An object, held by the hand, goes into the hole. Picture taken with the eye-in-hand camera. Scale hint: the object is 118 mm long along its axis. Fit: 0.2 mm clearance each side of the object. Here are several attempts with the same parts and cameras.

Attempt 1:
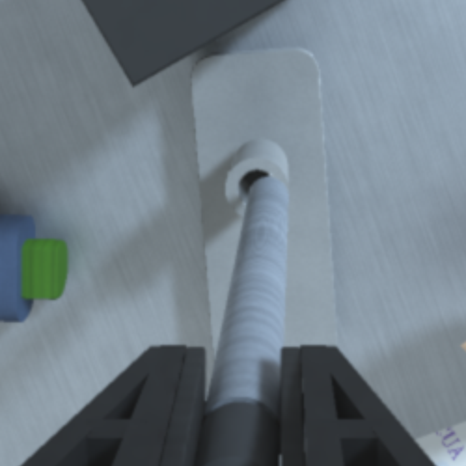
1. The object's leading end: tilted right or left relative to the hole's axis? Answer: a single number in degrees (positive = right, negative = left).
1
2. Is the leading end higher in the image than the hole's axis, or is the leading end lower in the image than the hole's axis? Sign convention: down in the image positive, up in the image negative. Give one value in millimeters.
-3.7

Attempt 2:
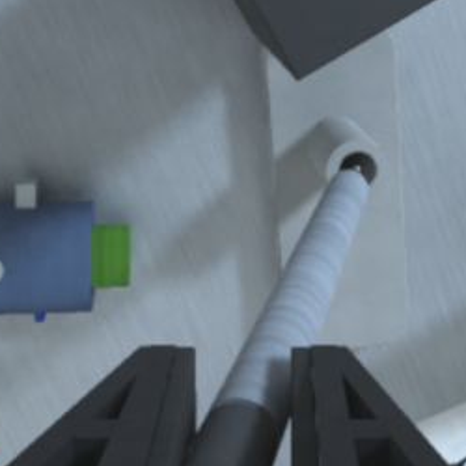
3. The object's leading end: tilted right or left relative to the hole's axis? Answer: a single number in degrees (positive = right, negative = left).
19
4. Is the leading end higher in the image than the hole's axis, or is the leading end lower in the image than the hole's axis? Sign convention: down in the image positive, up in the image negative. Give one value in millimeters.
-1.4

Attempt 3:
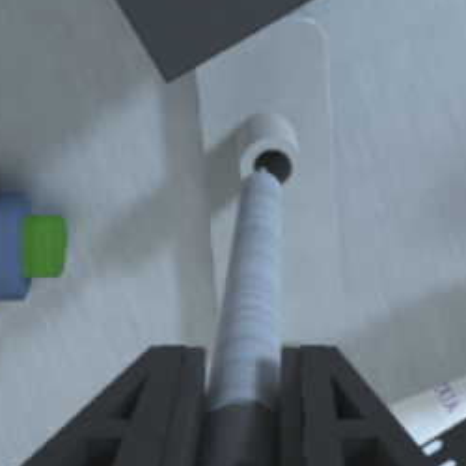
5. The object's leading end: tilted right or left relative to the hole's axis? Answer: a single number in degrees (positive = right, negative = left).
4

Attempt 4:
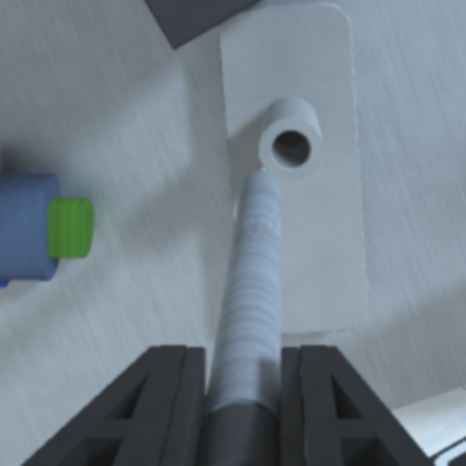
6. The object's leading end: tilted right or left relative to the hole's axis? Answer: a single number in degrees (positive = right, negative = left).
0
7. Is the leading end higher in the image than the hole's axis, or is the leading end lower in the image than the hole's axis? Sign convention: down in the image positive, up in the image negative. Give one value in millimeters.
4.7

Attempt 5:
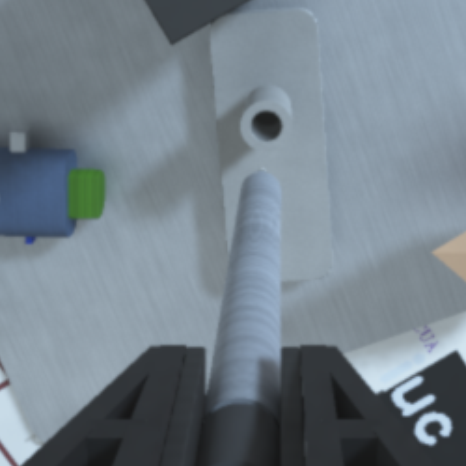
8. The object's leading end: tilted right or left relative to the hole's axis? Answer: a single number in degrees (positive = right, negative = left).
0
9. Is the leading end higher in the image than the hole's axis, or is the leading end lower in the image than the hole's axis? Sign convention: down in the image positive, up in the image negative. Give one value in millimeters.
0.0

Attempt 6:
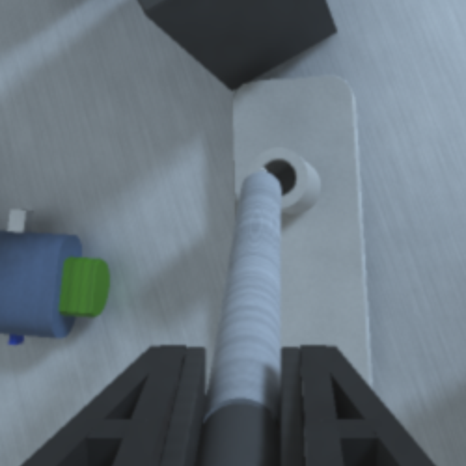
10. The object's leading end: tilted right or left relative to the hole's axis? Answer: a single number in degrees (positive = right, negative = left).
-9
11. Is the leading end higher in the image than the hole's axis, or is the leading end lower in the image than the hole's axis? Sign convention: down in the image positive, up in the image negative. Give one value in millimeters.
-0.9

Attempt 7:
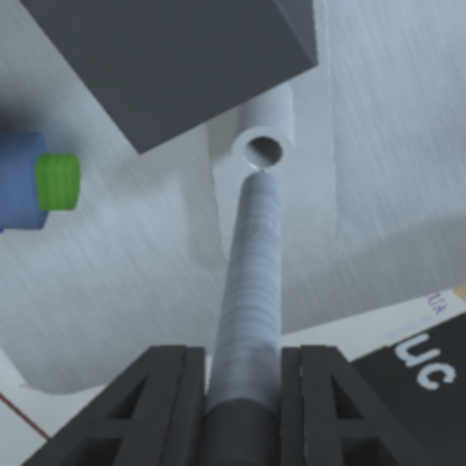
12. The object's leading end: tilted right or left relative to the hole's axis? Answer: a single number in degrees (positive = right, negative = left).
1
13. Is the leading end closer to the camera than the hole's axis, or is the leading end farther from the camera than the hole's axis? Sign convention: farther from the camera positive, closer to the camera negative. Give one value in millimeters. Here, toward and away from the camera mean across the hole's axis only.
-0.1
